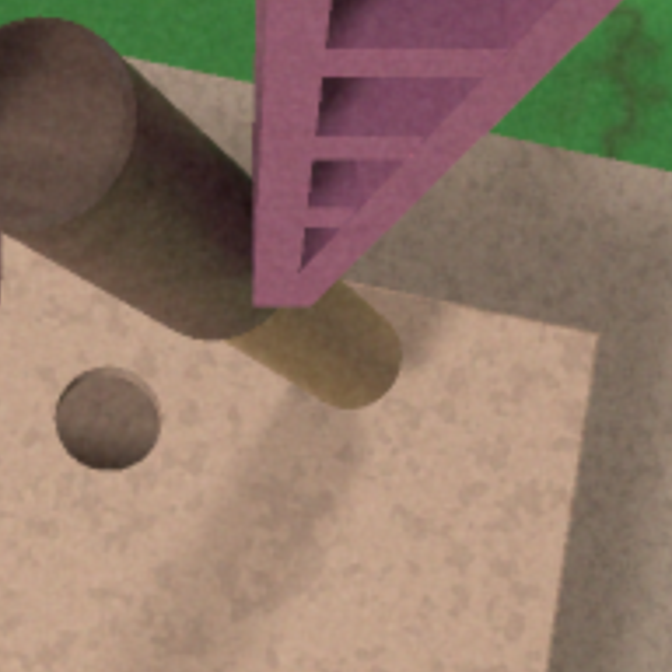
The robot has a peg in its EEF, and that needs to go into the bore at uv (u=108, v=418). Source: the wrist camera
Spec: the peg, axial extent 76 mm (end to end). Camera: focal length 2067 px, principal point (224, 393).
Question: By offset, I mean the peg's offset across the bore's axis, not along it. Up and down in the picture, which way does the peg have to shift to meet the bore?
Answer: Down
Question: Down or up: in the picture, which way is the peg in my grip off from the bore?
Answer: up
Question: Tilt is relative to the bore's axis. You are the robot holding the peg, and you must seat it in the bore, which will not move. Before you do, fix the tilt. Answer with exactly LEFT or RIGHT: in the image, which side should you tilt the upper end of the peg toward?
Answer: RIGHT
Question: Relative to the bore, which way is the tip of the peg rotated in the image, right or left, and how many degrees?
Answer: Right, 20 degrees
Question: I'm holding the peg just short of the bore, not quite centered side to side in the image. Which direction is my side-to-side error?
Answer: Rightward.
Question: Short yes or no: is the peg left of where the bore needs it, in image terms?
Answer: No
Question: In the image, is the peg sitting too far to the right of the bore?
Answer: Yes
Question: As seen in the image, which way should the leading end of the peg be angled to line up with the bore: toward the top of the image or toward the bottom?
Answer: bottom
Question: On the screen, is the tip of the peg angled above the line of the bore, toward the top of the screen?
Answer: Yes
